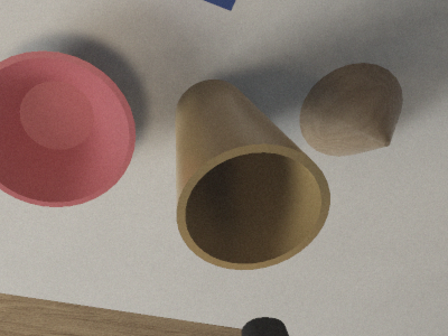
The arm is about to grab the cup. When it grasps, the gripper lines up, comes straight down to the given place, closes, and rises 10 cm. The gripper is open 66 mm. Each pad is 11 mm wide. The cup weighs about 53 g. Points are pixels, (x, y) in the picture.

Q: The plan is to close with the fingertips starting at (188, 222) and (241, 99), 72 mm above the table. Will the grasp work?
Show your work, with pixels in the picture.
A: Way in: clear.
The fingers overlap it by 31 mm from their tips.
Width at the pads: 56 mm
Once gripped, the pads press on it about 20° from head-on.
Weight: about 53 g
Center of mass: (226, 151), 12 mm horizontally from the middle of where it's gripped
The pads can hold that.
Answer: Yes.
